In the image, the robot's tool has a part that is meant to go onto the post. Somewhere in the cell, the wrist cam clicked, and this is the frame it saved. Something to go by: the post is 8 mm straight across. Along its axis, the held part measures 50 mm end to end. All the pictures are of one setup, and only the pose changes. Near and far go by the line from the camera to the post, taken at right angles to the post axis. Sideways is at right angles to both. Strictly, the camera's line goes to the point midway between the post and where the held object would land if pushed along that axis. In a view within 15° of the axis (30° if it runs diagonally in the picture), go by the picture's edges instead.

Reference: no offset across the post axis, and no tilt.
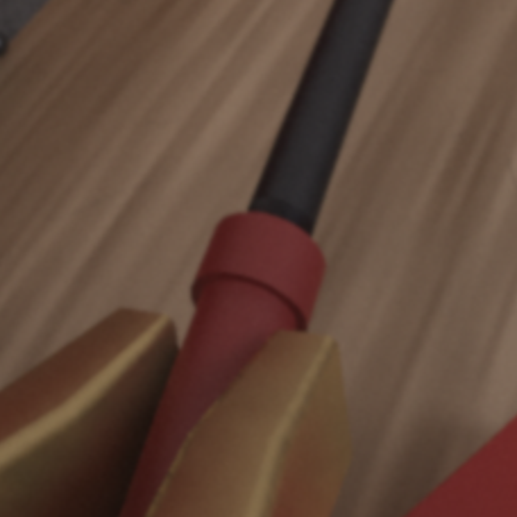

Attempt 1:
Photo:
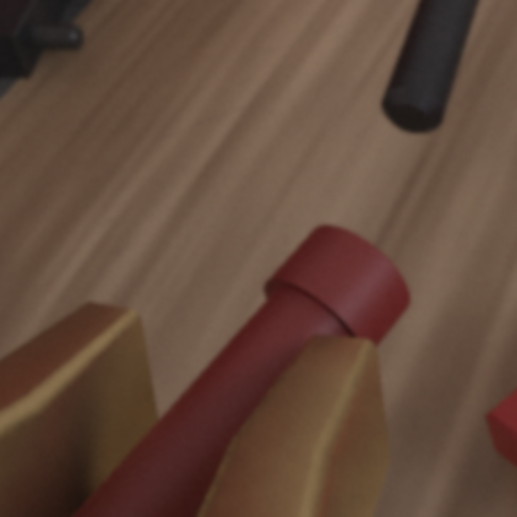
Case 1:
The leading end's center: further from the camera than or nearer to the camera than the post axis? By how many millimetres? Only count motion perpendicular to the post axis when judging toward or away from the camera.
0.0 mm
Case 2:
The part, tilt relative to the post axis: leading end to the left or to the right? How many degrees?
20 degrees right

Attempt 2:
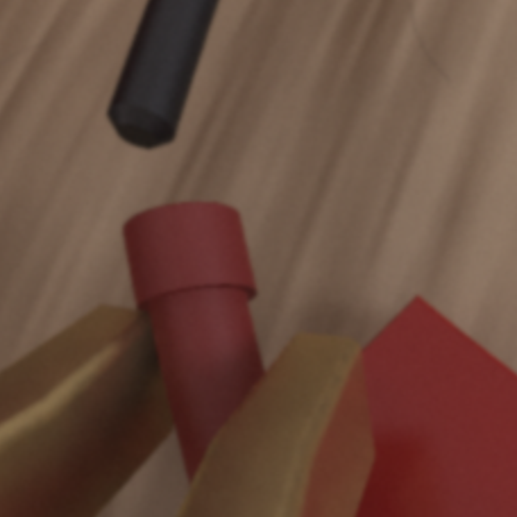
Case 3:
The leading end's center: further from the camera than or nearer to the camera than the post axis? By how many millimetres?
2.0 mm further
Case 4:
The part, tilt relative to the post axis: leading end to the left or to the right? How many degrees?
25 degrees left

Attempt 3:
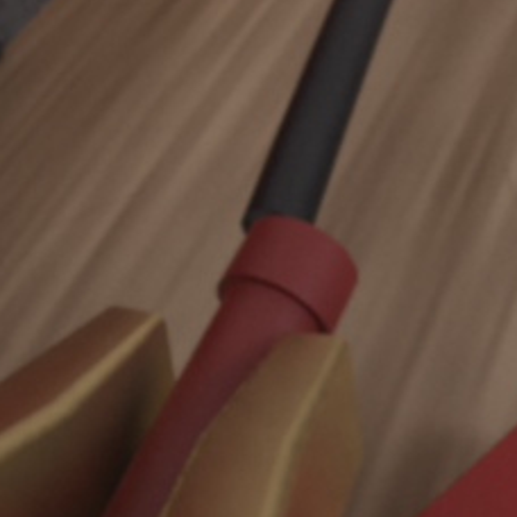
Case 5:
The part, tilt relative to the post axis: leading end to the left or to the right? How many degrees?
8 degrees right

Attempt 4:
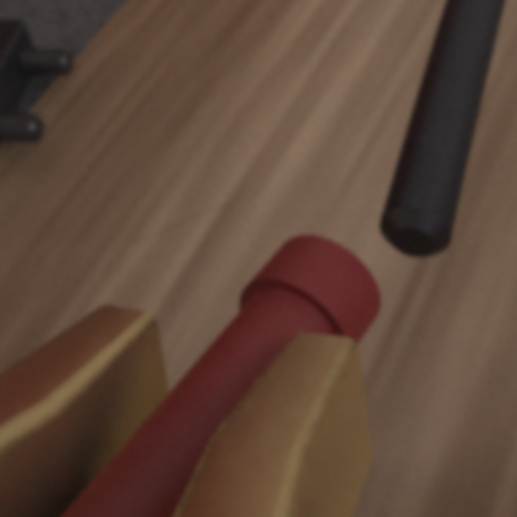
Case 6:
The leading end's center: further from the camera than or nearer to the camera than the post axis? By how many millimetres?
8.8 mm further
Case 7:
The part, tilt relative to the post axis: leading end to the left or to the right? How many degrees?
15 degrees right

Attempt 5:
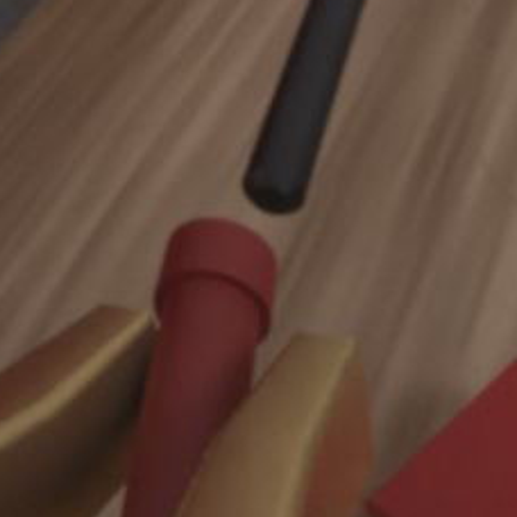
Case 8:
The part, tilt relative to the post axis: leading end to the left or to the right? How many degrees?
5 degrees left

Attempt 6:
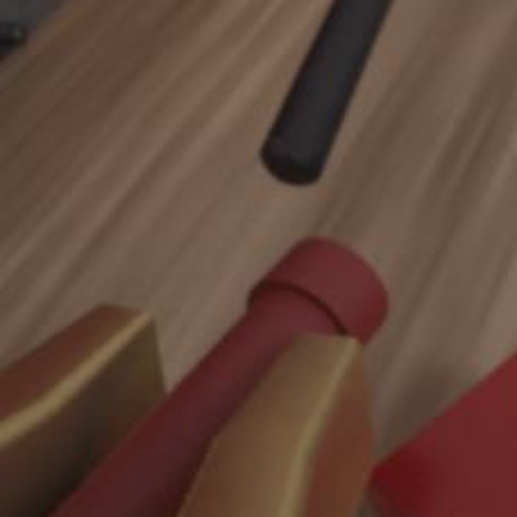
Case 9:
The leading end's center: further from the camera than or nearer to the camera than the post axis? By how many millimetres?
0.3 mm further
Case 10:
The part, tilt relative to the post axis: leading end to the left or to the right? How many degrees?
16 degrees right
